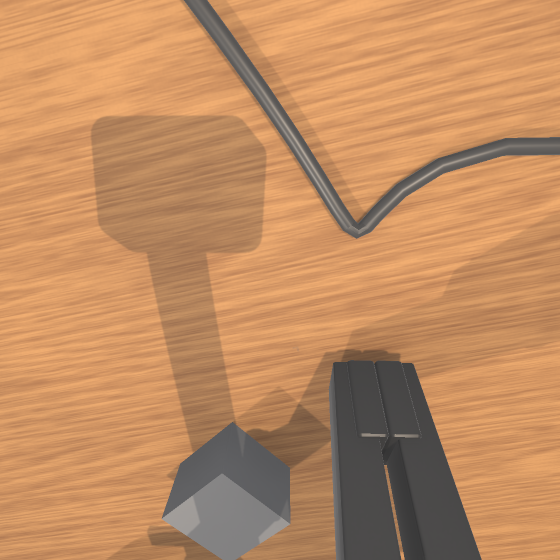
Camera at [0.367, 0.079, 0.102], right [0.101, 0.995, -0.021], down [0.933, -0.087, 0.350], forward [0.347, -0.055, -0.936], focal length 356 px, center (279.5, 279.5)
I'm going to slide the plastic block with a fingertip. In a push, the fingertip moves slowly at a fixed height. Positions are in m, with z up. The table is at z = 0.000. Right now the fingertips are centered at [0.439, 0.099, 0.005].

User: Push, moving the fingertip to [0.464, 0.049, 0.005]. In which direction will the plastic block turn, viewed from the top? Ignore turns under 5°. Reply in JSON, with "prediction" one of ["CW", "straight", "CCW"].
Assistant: {"prediction": "CCW"}

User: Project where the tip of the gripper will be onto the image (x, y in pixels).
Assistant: [228, 447]

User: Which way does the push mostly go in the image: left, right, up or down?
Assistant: left

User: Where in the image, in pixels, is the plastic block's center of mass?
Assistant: [230, 491]

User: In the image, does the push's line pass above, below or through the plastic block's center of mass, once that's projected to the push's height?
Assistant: Above it
